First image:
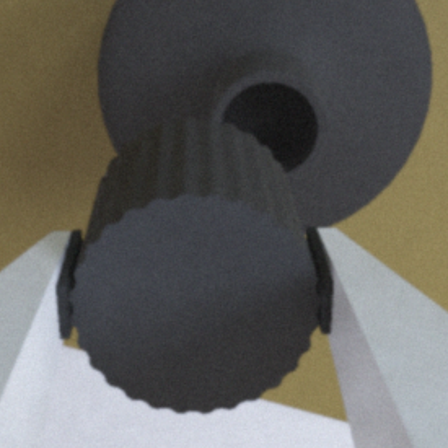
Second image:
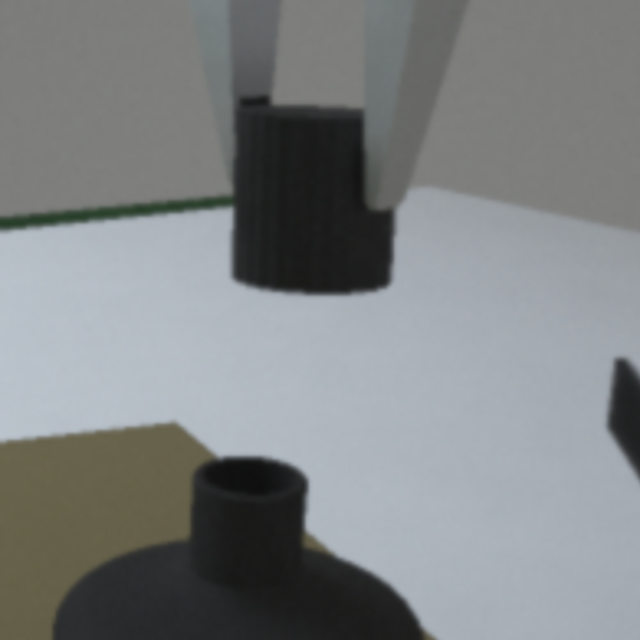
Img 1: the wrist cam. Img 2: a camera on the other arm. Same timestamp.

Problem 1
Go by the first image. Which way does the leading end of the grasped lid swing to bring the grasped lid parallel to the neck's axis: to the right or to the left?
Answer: Right
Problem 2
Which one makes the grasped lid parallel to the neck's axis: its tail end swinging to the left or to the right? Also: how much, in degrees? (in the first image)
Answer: Left, 3°
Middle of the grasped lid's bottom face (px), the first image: (194, 213)
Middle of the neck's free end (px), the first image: (269, 130)
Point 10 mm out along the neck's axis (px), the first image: (271, 147)
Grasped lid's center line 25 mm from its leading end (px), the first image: (196, 300)
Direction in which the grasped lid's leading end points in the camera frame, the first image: [-0.06, -0.41, 0.91]
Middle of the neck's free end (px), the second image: (250, 476)
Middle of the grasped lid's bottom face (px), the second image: (311, 278)
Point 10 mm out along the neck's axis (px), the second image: (254, 424)
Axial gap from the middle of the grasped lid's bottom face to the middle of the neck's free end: 39 mm
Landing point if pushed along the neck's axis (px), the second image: (294, 496)
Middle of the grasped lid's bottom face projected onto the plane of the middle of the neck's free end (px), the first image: (205, 128)
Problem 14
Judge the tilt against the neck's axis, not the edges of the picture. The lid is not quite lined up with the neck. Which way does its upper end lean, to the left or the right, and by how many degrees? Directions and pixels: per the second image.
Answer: To the left, 2°
